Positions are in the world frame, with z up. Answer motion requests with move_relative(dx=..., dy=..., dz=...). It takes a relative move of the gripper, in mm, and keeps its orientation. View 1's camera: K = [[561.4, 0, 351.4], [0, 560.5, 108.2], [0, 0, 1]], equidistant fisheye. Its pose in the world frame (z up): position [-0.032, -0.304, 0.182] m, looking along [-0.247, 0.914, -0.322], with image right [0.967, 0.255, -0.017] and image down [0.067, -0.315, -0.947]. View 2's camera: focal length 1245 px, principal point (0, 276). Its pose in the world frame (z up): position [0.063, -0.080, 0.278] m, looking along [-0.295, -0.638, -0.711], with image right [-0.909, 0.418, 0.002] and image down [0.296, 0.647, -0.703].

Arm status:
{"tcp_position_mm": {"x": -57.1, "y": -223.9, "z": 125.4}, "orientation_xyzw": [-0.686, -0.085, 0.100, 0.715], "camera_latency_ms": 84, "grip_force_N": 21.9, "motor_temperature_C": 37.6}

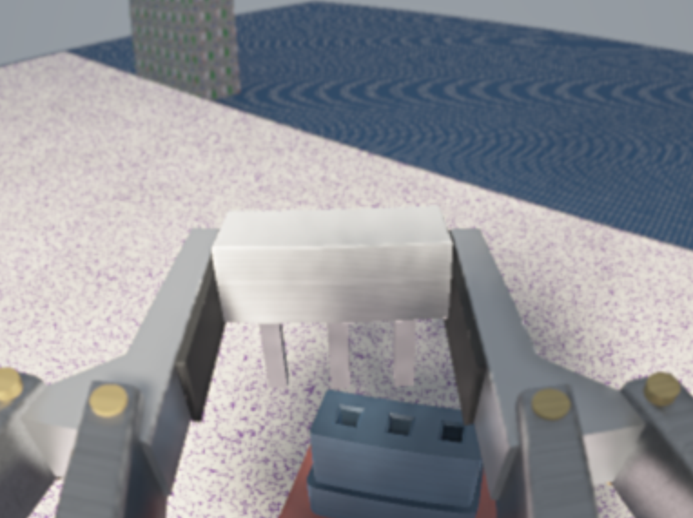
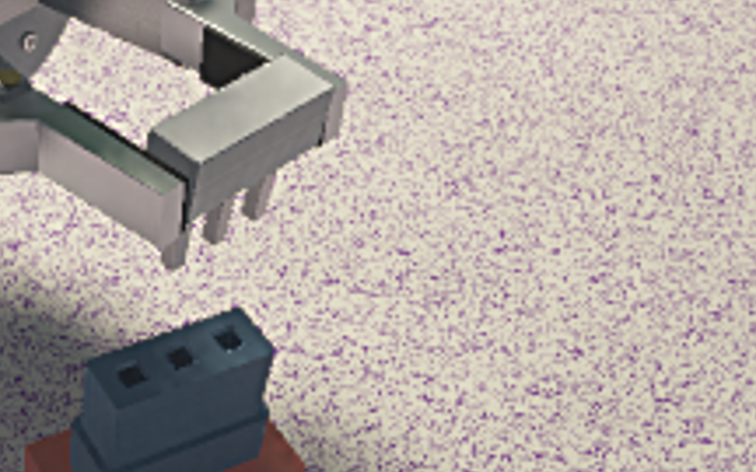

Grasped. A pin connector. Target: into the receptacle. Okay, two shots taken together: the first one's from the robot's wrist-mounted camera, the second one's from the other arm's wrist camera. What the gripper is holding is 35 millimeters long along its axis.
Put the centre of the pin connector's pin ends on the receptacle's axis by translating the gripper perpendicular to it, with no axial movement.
move_relative(dx=10.5, dy=9.4, dz=0.0)
